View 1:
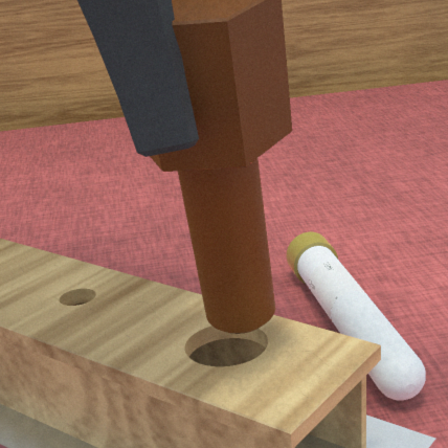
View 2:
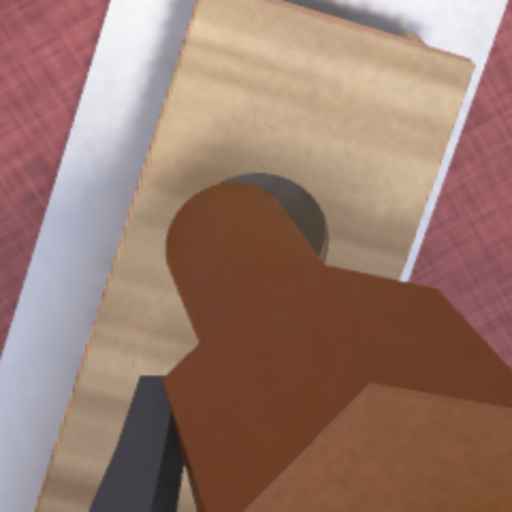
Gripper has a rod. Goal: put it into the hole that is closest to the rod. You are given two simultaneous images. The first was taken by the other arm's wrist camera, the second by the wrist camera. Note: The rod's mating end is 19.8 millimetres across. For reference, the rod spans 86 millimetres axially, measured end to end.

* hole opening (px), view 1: (226, 343)
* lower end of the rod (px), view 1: (241, 315)
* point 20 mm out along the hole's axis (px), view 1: (219, 280)
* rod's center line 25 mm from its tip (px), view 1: (229, 241)
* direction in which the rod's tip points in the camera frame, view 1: [0.09, 0.75, 0.66]
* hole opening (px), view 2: (256, 243)
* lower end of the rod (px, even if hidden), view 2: (226, 239)
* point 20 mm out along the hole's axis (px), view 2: (263, 294)
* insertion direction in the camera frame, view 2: [-0.13, -0.19, 0.97]
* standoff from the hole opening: 6.7 mm
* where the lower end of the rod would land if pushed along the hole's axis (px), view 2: (225, 223)
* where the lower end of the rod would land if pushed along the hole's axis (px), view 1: (243, 336)
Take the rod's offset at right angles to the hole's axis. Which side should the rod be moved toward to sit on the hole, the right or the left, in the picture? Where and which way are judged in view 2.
right
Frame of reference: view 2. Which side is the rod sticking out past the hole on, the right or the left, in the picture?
left
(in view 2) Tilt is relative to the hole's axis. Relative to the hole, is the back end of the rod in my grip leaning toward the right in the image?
Yes
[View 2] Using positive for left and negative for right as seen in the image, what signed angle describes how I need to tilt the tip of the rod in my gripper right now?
-9°
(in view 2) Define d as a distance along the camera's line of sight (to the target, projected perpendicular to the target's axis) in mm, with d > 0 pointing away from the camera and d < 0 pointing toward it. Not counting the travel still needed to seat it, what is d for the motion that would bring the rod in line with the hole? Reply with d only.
4.0
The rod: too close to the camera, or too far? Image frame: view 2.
Too close
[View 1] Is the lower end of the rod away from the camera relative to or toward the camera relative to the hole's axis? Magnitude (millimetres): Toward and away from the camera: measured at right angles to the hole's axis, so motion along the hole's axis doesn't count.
3.3 mm away
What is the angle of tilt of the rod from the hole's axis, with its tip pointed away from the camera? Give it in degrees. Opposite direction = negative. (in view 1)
9
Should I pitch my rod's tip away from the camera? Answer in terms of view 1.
No.
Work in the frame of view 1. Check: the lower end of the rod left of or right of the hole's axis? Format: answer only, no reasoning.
right
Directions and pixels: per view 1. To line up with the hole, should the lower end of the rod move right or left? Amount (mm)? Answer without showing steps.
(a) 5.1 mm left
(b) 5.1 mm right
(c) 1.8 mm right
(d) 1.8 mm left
a
